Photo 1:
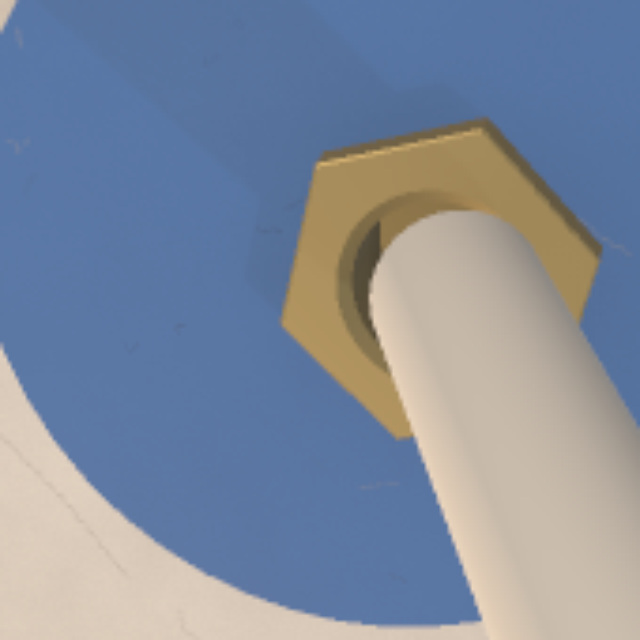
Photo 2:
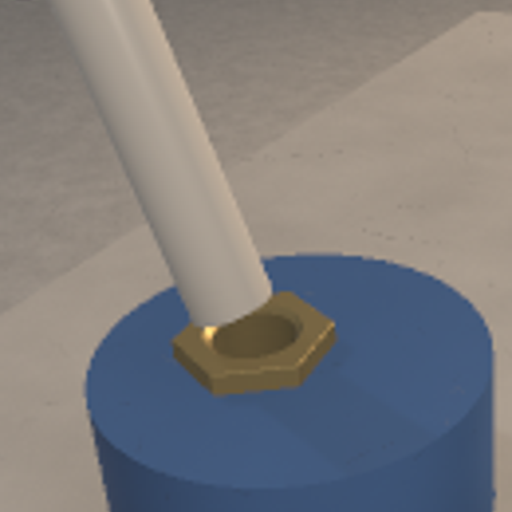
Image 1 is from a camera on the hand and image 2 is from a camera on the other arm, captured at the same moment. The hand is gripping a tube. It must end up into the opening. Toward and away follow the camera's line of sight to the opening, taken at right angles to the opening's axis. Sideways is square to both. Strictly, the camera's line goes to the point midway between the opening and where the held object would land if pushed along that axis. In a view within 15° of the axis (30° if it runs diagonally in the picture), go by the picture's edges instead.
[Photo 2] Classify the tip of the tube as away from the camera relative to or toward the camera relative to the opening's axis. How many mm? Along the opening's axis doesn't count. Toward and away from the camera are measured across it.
toward, 1.6 mm
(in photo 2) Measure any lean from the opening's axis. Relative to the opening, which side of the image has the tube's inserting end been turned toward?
Right
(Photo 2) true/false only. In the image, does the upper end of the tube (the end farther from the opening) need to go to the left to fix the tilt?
false
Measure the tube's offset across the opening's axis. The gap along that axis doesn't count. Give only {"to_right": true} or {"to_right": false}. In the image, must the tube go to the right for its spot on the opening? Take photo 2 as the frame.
{"to_right": true}
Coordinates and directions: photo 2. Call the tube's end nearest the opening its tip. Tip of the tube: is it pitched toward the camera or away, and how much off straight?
Toward, 10°
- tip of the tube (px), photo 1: [458, 297]
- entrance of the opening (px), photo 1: [437, 293]
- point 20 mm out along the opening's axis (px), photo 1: [418, 344]
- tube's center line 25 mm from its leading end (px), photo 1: [498, 382]
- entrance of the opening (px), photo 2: [253, 330]
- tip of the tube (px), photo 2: [232, 305]
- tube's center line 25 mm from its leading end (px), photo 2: [197, 224]
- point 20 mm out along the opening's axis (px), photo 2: [245, 267]
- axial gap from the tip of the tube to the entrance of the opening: 9.8 mm
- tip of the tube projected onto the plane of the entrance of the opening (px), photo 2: [236, 335]
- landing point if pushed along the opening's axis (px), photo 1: [466, 274]
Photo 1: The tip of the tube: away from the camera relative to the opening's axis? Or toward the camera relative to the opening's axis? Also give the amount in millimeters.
toward, 4.1 mm
